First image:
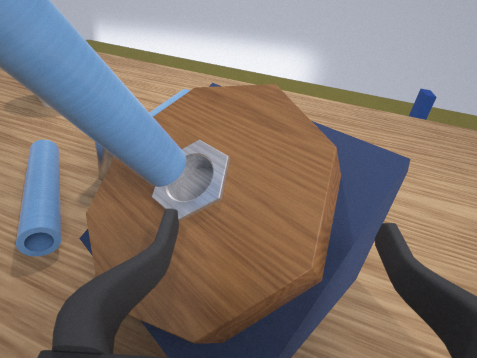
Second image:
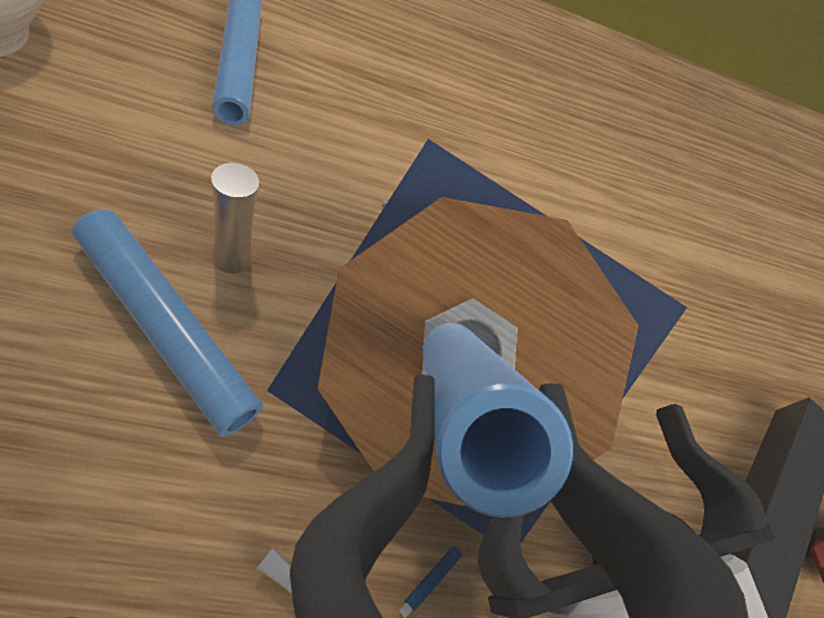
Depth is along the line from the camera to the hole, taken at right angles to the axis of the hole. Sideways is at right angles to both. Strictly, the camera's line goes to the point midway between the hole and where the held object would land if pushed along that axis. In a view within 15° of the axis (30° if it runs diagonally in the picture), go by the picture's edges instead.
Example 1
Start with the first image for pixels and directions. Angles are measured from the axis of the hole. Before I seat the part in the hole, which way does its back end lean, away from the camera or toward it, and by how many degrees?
Toward the camera, by 3.1 degrees.
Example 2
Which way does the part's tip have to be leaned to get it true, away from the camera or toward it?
Toward
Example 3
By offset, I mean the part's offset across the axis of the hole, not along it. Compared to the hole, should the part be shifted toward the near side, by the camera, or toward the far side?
Toward the near side, 7.8 mm.
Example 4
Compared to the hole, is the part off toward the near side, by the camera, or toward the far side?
Toward the far side, 7.8 mm.
